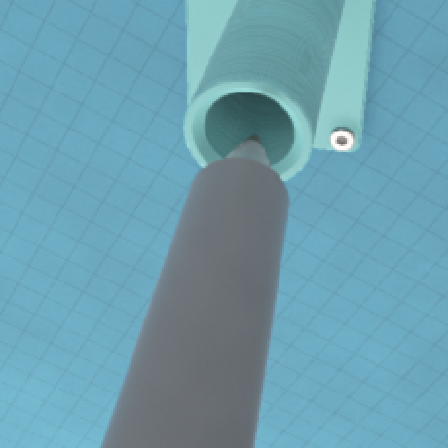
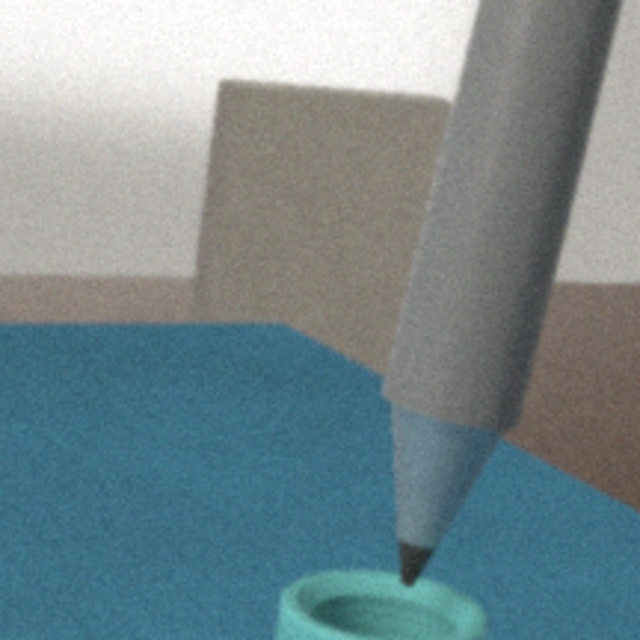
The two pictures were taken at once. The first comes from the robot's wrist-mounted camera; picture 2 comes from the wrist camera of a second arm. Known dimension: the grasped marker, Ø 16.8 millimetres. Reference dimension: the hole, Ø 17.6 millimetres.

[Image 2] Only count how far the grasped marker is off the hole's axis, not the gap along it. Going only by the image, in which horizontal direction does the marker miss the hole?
Rightward
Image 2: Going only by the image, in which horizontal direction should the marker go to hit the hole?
Leftward
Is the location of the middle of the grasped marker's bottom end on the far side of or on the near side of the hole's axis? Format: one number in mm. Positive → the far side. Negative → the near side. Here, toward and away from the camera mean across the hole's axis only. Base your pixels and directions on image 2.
0.5
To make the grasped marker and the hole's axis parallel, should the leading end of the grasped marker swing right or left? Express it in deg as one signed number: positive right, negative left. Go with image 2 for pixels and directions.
6
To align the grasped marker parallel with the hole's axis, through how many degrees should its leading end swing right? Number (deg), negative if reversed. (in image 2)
6
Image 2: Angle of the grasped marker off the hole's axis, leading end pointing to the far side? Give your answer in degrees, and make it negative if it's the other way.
-3
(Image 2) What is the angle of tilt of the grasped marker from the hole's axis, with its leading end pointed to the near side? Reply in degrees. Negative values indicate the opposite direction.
3
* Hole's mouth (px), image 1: [247, 136]
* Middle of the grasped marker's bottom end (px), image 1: [254, 138]
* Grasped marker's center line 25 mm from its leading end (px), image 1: [236, 212]
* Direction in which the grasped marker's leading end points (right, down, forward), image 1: [0.00, -0.42, 0.91]
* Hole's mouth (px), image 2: [385, 605]
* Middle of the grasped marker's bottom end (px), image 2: [407, 584]
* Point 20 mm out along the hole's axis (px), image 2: [407, 443]
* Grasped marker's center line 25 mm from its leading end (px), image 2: [457, 382]
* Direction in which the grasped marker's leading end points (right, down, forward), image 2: [-0.24, 0.97, 0.02]
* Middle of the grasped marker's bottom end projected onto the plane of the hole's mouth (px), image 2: [404, 606]
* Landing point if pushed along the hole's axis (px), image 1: [257, 130]
